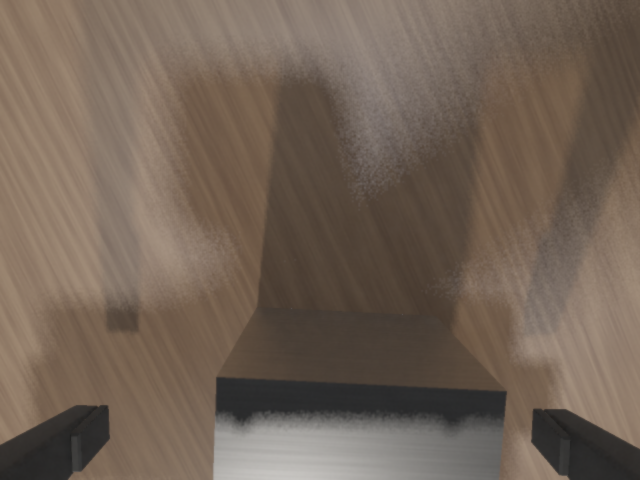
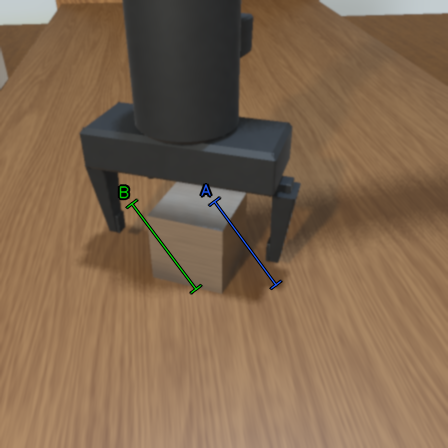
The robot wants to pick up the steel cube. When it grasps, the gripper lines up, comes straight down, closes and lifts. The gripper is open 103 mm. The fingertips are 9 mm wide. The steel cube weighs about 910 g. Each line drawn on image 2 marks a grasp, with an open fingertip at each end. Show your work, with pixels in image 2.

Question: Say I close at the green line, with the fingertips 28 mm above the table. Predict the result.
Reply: Open fingertips: (131, 203) and (195, 289)
Way in: clear.
The fingers overlap it by 21 mm from their tips.
They meet a corner or a slope.
That's too steep for friction to hold.
Answer: It slips out as the fingers close.
